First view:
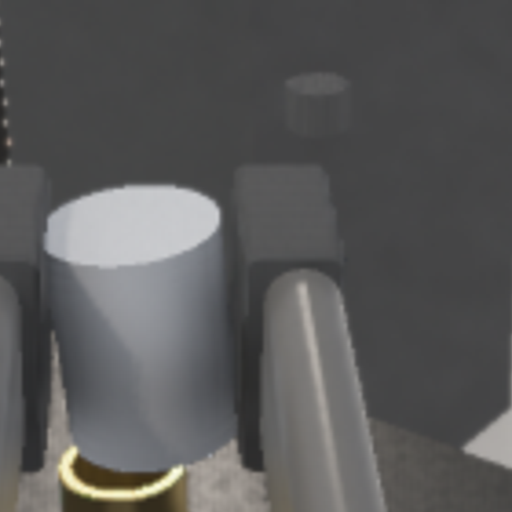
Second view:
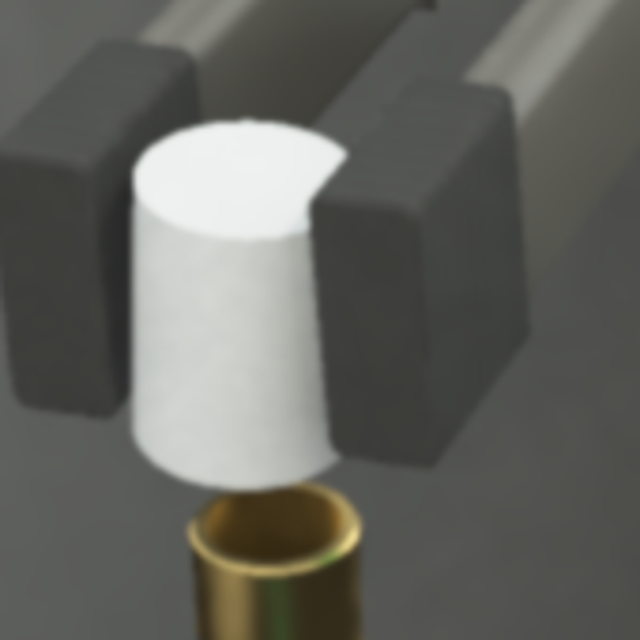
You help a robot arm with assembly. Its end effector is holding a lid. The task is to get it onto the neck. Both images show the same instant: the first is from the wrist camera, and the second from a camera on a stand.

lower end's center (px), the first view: (156, 426)
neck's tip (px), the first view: (122, 463)
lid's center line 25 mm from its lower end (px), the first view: (129, 226)
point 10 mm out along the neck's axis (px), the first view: (117, 388)
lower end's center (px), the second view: (243, 428)
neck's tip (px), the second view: (274, 523)
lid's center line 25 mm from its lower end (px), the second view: (247, 181)
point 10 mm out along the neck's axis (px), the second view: (269, 425)
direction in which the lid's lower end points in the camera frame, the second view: [-0.02, 0.89, 0.46]
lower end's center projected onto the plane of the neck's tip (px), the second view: (246, 494)
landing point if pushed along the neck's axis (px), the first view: (159, 477)
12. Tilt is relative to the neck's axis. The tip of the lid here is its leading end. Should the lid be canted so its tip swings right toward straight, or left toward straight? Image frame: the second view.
Right
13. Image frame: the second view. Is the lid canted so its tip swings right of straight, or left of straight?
Left
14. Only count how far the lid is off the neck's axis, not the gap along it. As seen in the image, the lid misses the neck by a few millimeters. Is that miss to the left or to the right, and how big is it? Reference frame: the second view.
To the left, 2.3 mm
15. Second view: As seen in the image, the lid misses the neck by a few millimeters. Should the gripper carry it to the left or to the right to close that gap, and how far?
To the right, 2.3 mm
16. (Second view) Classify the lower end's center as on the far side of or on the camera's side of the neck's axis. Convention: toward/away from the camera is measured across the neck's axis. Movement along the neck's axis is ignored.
far side
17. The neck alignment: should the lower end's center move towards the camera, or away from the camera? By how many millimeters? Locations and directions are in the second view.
towards, 4.8 mm
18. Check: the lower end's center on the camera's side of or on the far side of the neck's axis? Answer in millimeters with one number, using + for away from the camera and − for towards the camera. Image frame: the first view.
-3.5
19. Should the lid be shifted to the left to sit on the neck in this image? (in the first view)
Yes
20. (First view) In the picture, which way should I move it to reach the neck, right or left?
left
